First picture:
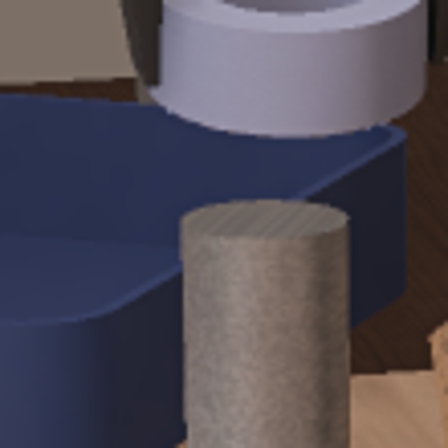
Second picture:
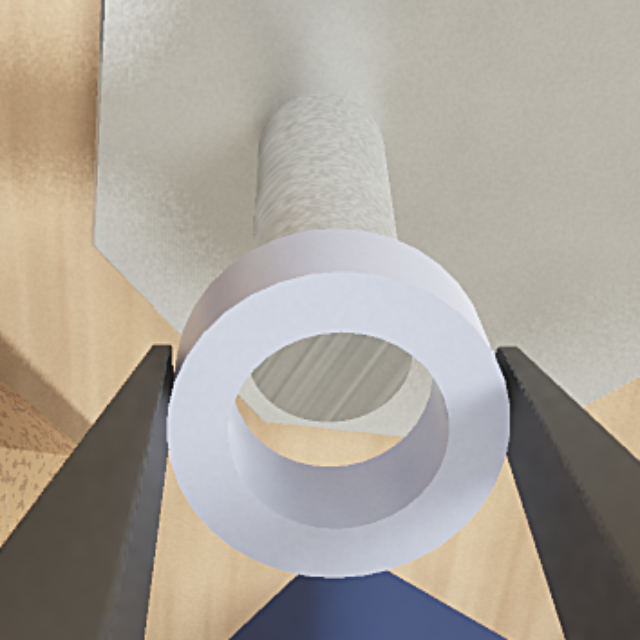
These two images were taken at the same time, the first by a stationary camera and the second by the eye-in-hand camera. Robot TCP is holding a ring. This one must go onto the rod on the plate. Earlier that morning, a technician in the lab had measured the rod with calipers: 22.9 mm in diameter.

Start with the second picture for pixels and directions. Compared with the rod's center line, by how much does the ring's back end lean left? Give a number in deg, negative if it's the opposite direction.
-2

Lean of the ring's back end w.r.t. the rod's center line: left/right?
Right

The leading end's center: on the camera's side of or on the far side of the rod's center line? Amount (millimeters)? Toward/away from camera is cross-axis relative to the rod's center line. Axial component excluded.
10.8 mm to the camera's side

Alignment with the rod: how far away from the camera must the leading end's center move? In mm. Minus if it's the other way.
10.8

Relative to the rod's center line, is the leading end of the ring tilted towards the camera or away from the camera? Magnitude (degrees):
10 degrees away

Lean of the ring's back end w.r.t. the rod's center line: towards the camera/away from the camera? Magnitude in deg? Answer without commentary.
10 degrees towards

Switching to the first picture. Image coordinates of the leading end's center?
(286, 83)

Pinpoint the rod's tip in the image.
(264, 219)

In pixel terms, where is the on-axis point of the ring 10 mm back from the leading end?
(287, 12)

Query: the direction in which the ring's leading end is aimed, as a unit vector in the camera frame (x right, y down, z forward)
[-0.02, 0.84, 0.53]

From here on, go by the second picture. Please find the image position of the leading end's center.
(332, 378)

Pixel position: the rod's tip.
(329, 356)

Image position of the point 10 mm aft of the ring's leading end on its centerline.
(336, 415)

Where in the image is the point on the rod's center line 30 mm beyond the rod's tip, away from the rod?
(336, 497)

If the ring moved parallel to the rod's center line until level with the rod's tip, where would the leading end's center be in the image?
(328, 288)

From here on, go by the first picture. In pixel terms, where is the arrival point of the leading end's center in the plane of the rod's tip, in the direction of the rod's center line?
(288, 236)

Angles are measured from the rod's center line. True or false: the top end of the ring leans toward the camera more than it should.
True

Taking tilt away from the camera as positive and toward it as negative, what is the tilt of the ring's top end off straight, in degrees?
-10°
